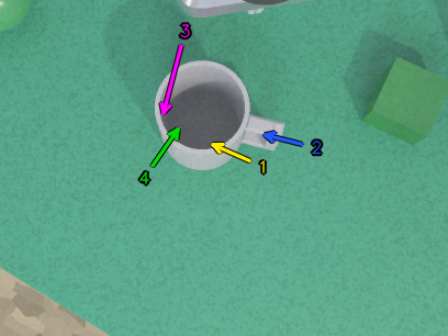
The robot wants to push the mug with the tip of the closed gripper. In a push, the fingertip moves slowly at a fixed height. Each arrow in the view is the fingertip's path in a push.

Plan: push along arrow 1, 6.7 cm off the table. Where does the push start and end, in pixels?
From (249, 160) to (213, 144)

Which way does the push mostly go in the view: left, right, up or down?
left

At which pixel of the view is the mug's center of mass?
(210, 122)

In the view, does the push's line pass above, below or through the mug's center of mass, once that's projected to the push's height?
Below it

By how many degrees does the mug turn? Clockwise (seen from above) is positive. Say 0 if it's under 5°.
25
